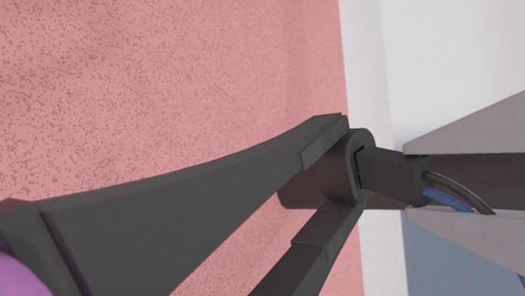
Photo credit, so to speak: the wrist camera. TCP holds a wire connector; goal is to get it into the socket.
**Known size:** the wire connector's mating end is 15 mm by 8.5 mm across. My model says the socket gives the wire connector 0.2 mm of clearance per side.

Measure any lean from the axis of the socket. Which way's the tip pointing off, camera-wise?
Away from the camera.

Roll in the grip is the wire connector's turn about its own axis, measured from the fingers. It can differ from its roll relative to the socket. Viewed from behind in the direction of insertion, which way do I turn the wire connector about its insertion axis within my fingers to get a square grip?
Clockwise

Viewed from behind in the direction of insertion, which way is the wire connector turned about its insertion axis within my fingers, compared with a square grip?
Anticlockwise

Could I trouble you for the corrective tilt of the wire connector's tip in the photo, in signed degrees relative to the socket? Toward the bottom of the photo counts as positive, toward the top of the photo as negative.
+10.1°
